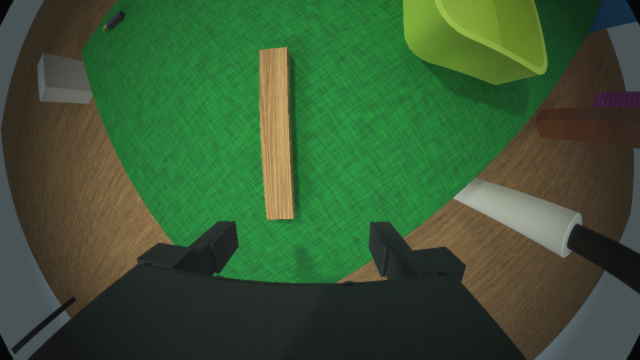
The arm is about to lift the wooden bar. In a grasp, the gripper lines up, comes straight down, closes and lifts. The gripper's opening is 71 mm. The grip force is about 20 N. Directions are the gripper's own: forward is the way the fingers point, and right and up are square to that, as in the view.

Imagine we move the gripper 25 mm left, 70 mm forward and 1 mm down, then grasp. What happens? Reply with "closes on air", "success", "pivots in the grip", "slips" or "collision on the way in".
closes on air

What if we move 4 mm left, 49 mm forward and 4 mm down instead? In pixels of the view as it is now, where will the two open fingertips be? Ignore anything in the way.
(255, 212) and (350, 213)

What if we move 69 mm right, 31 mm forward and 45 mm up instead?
(358, 146) and (455, 150)

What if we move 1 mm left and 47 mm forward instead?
(257, 208) and (354, 208)

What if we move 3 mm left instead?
(232, 233) and (363, 234)

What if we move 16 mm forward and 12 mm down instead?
(248, 241) and (362, 241)

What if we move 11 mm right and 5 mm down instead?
(257, 243) and (388, 242)

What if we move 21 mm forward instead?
(248, 220) and (362, 221)

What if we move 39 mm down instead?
(247, 290) and (363, 292)
